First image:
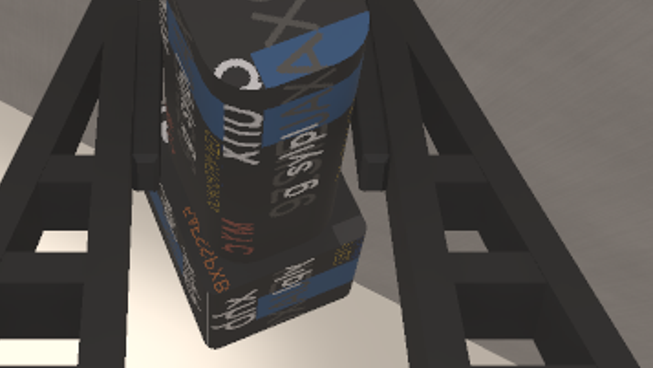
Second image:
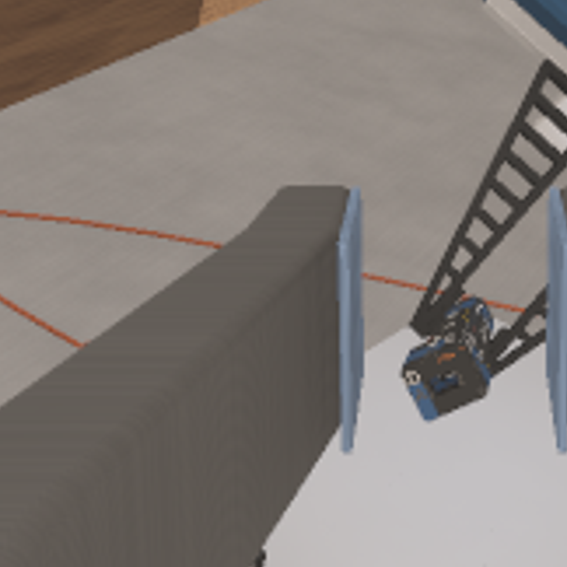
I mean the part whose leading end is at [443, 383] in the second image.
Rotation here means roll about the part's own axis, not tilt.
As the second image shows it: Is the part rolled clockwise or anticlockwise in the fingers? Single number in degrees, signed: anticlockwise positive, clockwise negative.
-22
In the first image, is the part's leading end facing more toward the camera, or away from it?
away
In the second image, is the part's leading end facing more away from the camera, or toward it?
toward
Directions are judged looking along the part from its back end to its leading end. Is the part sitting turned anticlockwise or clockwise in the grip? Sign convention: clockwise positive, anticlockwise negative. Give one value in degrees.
-22
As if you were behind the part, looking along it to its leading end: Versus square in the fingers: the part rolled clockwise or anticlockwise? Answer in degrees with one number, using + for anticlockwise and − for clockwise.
22
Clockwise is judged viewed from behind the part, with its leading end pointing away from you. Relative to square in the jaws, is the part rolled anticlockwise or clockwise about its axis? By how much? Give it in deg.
anticlockwise, 22 degrees
